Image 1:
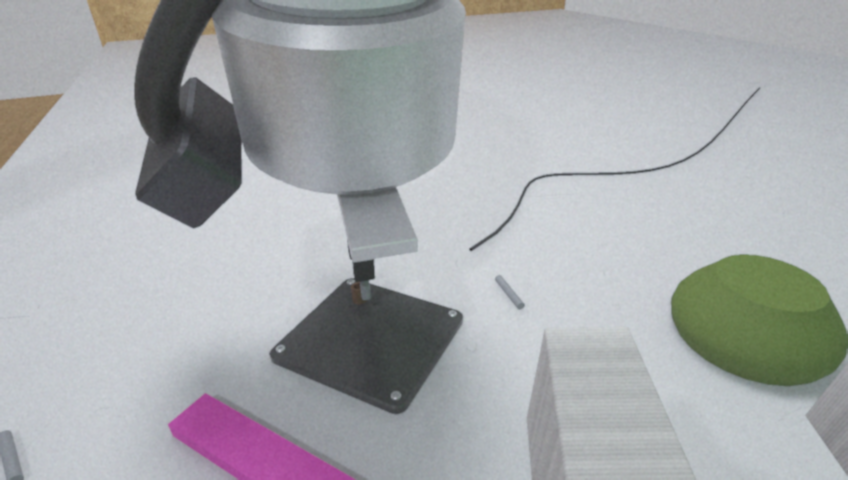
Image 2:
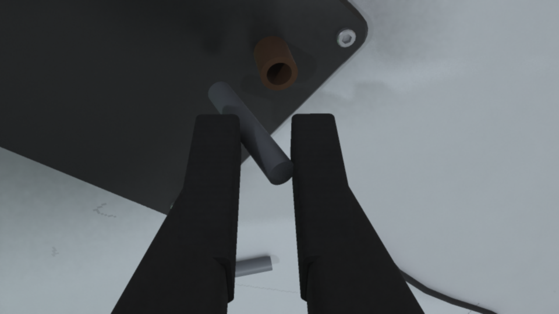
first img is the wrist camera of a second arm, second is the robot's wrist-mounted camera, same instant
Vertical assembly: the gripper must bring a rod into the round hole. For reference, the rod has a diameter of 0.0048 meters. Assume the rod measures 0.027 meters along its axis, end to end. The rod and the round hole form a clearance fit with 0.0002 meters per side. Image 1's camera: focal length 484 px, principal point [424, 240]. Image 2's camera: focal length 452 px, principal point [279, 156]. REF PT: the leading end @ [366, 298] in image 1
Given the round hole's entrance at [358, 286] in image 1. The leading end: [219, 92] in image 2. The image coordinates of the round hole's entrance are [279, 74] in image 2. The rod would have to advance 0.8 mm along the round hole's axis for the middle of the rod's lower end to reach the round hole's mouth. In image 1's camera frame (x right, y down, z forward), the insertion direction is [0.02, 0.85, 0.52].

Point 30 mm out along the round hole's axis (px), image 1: [353, 237]
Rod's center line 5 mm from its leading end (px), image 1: [365, 289]
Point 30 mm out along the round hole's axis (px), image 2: [316, 172]
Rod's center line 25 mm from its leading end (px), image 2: [276, 165]
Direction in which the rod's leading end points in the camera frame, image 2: [-0.46, -0.58, 0.67]
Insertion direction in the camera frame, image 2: [-0.19, -0.65, 0.74]
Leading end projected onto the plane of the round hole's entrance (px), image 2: [218, 89]
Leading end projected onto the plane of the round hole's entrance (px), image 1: [366, 299]
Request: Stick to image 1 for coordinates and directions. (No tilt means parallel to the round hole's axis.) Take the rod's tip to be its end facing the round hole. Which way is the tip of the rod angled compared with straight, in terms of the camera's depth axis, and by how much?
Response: Toward the camera, 16°
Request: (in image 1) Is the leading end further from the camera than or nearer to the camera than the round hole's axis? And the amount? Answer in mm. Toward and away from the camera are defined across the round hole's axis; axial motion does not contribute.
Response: Nearer, 12.1 mm
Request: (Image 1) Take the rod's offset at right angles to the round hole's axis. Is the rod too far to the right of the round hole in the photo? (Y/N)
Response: Y
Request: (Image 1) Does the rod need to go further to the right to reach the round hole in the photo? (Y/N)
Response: N
